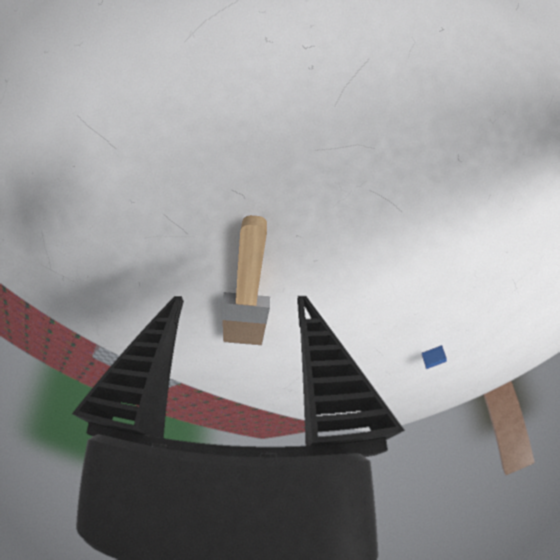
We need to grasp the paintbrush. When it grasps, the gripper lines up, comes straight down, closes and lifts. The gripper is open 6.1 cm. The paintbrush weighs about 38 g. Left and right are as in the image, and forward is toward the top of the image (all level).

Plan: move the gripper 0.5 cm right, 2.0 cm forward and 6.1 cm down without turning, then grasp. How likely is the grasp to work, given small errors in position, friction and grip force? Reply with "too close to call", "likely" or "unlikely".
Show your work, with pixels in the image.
Open fingertips: [206, 205] and [301, 203]
Their height above the table: 0.8 cm
Way in: clear.
Between the pads: nothing. They close 1.2 cm to the side of it.
Answer: unlikely

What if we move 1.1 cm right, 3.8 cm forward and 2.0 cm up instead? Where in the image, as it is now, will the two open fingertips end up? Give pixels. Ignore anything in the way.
[173, 276] and [336, 274]

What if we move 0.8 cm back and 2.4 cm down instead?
[195, 276] and [294, 275]

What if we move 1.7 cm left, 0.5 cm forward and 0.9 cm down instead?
[156, 280] and [264, 279]

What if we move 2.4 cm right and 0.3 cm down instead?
[226, 294] and [340, 293]
